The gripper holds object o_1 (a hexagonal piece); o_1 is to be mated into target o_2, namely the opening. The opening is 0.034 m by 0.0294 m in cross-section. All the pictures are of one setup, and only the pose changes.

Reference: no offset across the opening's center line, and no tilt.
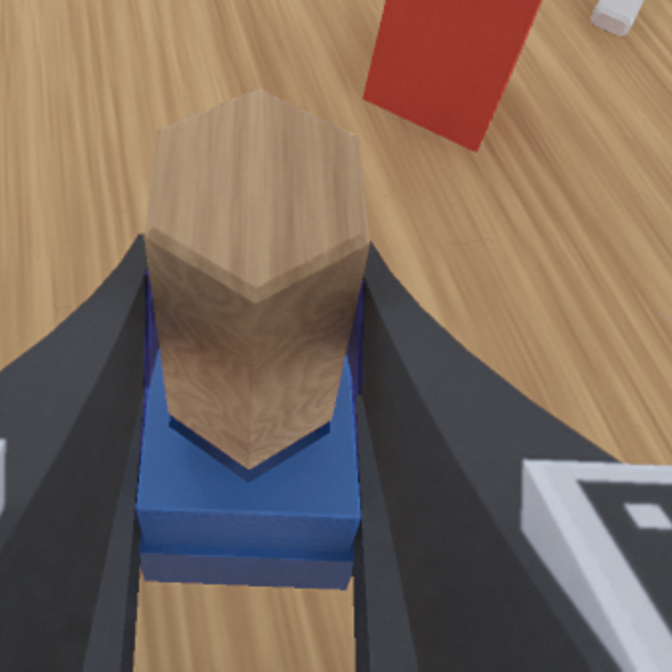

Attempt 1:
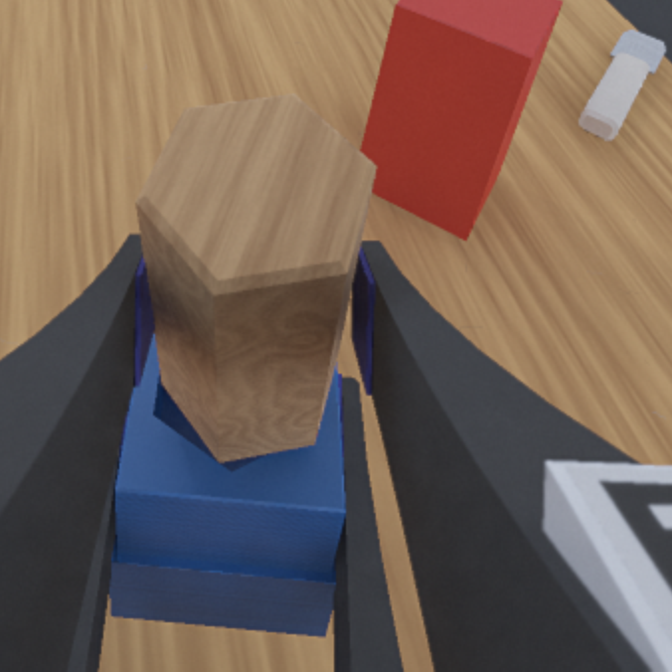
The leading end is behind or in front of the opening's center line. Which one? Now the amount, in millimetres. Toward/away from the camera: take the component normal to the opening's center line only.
0 mm
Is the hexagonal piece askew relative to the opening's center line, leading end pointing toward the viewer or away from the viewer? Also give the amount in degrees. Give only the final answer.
away, 11 degrees
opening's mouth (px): (236, 377)

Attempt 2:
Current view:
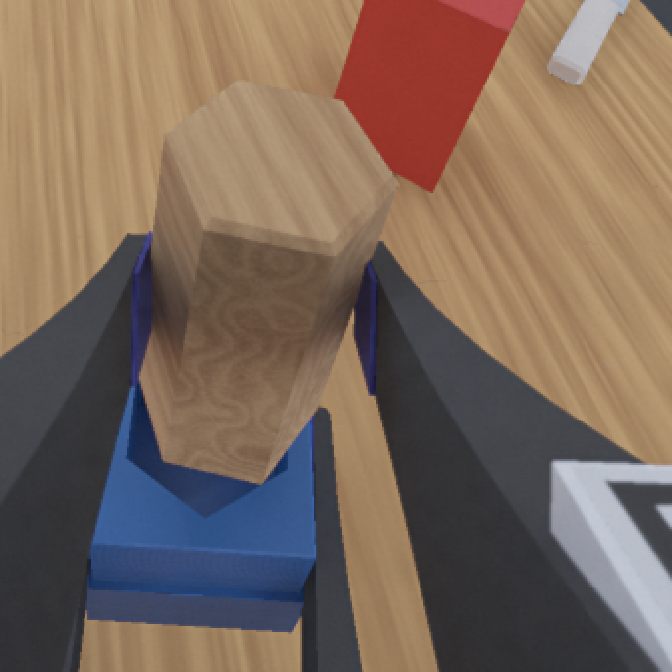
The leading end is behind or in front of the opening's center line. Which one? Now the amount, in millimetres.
0 mm
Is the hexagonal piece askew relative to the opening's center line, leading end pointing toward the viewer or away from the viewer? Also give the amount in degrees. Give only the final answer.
toward, 6 degrees
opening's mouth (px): (210, 414)

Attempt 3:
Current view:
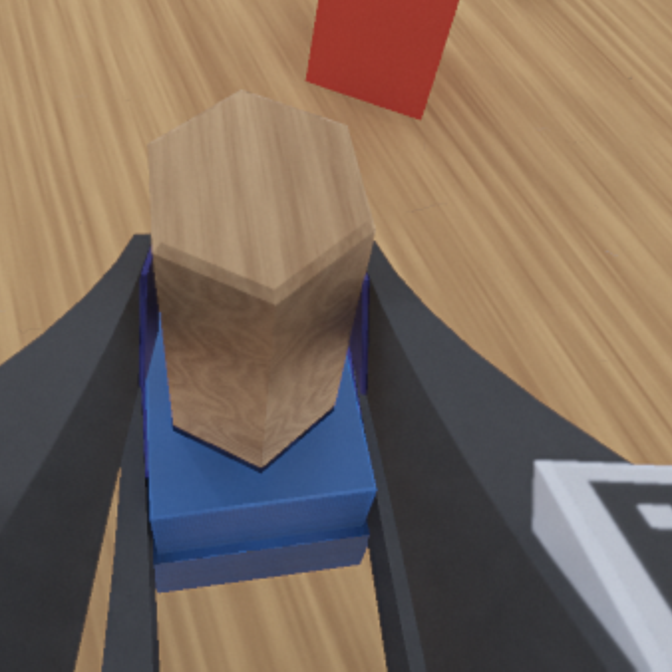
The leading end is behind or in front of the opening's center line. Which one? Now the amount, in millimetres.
0 mm
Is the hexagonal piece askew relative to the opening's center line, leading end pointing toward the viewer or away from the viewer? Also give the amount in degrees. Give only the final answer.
0 degrees
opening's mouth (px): (248, 371)
